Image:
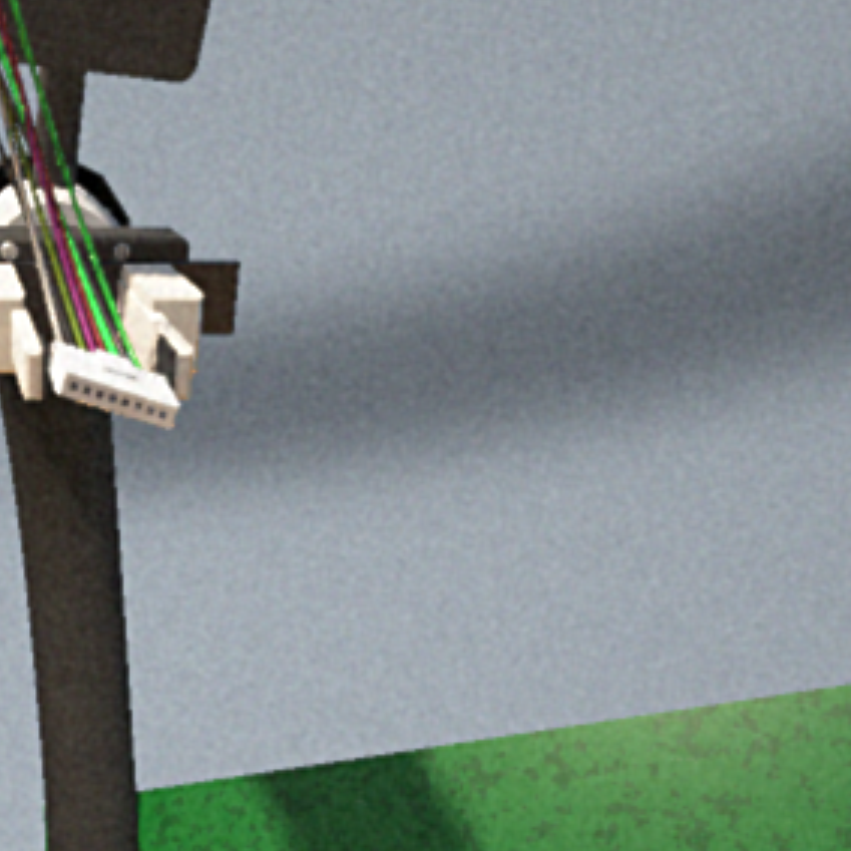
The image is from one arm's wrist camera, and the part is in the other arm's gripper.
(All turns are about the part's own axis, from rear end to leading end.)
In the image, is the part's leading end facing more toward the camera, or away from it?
Toward

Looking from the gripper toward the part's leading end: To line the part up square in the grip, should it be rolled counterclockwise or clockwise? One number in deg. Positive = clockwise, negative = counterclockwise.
17

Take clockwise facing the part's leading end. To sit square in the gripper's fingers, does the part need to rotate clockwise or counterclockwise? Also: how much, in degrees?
Counterclockwise, 17°
